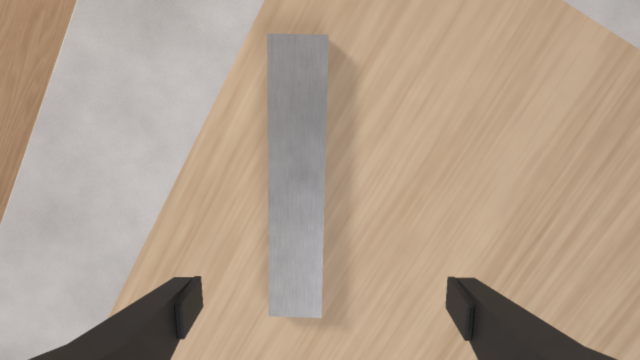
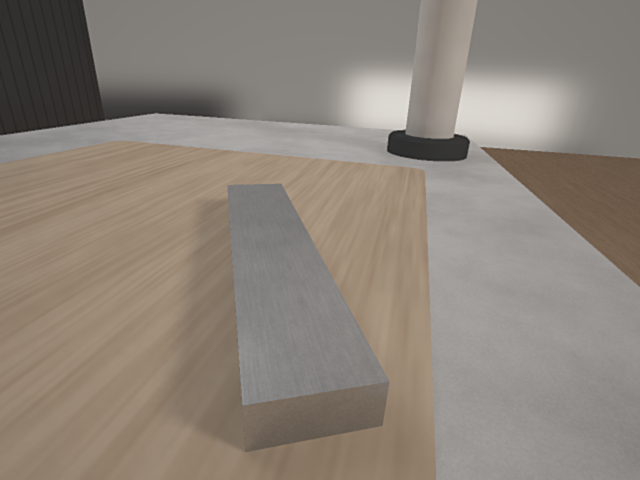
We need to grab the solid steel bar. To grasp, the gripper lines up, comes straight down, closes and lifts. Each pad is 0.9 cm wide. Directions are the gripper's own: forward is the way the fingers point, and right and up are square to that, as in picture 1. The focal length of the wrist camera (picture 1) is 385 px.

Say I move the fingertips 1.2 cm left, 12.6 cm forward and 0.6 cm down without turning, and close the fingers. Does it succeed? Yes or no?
Yes

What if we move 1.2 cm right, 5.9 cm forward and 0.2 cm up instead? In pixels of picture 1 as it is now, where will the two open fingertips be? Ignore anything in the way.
[273, 218] and [429, 218]

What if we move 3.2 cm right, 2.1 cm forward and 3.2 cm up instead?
[319, 161] and [535, 161]
